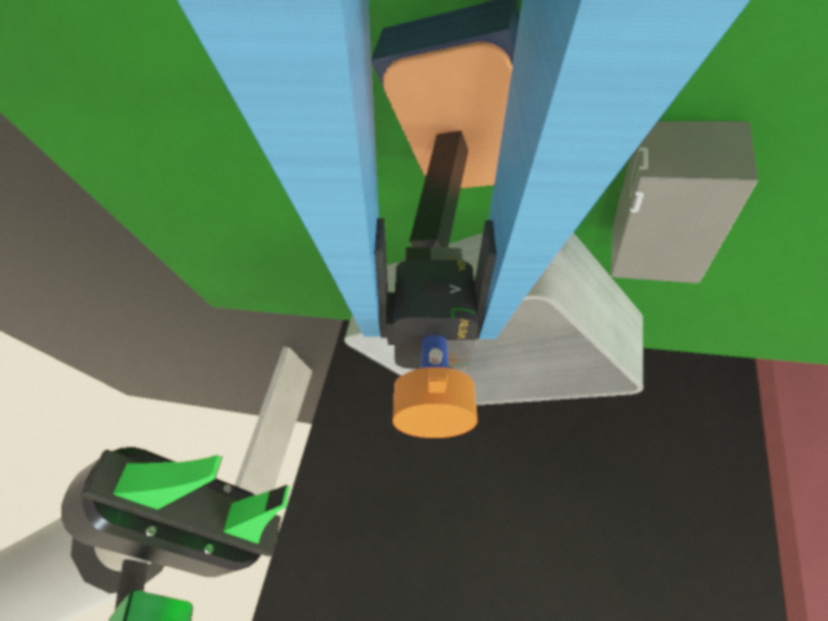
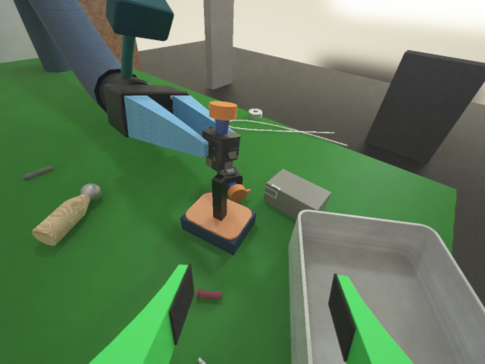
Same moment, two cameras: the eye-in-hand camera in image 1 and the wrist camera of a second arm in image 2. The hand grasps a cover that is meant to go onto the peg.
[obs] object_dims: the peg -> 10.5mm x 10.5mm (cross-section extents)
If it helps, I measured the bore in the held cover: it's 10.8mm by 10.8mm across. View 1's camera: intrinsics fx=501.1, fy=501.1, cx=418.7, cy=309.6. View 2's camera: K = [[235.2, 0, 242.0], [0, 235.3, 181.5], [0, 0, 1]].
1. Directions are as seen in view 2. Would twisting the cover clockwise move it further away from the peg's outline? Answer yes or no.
Yes
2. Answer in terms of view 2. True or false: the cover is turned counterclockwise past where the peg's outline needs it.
False
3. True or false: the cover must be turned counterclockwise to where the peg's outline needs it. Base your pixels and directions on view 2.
True
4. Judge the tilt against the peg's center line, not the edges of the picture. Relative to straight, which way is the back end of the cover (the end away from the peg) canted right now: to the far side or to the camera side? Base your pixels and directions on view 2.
Far side
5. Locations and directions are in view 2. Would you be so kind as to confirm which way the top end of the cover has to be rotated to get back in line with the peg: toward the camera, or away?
Toward
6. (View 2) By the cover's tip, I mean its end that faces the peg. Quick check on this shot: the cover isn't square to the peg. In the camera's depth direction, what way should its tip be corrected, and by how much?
Away from the camera, 13°
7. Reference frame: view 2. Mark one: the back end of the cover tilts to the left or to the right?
right
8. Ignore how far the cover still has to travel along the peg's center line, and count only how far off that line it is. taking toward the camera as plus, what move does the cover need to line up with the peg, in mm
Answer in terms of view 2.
+6.2 mm
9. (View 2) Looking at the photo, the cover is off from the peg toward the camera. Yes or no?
No
